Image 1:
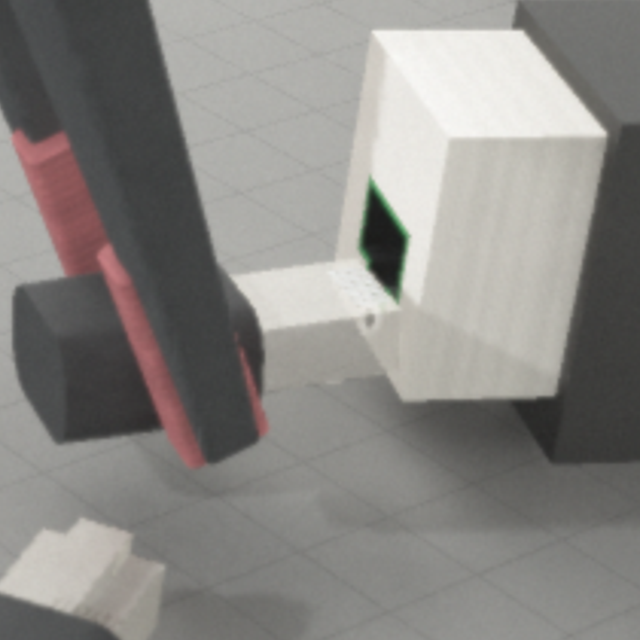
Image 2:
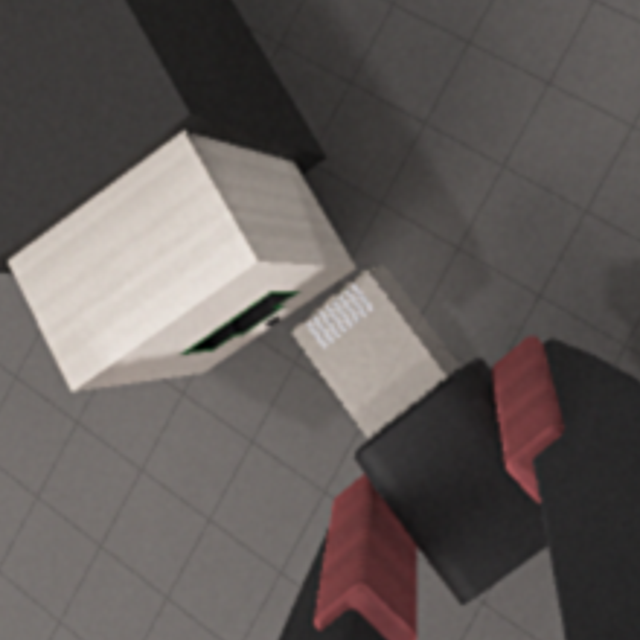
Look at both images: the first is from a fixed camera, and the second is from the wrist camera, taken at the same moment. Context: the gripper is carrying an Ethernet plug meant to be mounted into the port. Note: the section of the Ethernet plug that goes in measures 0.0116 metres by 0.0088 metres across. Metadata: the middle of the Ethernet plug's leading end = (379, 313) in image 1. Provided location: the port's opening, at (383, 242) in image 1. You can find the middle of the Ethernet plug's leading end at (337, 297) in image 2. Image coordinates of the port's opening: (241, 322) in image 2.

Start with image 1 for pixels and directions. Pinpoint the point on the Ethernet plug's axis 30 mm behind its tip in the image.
(86, 356)
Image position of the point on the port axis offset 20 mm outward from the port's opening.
(191, 245)
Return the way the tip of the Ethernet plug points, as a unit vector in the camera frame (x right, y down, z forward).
[0.96, -0.15, 0.23]
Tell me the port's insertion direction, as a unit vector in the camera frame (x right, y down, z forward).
[0.98, -0.03, 0.21]
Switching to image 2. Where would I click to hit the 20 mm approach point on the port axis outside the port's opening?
(325, 475)
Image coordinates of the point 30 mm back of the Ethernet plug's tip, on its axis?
(497, 514)
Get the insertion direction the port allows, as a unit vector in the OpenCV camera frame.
[-0.51, -0.82, 0.26]
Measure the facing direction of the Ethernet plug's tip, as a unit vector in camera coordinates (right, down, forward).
[-0.60, -0.78, 0.19]
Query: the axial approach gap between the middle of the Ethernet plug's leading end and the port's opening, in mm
4 mm
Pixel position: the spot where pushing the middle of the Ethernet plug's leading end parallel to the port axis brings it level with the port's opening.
(322, 270)
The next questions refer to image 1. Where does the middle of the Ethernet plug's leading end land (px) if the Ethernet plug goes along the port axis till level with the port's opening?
(414, 312)
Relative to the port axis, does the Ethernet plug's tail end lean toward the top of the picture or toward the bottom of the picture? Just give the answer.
Down
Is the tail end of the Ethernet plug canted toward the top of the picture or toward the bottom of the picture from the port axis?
Down
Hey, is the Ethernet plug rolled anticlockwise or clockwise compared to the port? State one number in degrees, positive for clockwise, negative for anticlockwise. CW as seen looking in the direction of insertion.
-2
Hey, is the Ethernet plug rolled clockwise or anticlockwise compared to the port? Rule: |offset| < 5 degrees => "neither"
neither
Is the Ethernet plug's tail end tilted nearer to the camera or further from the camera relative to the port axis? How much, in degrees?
Nearer, 2 degrees
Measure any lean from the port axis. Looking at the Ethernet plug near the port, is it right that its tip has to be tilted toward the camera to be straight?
Yes
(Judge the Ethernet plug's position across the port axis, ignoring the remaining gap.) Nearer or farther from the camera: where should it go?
farther
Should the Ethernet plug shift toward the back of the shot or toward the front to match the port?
Toward the back
